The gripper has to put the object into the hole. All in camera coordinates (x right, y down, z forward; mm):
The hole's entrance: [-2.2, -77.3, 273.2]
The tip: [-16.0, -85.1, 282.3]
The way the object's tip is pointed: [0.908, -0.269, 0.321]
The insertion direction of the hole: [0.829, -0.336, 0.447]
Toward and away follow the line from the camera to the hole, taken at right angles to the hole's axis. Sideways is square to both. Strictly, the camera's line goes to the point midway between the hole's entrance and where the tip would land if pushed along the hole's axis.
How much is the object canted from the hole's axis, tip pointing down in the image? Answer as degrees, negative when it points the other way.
3
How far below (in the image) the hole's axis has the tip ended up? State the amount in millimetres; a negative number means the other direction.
-7.8
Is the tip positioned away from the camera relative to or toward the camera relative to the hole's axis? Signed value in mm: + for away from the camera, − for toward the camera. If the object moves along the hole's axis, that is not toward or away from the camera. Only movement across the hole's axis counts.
15.8
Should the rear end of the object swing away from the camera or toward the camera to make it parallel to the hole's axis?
toward
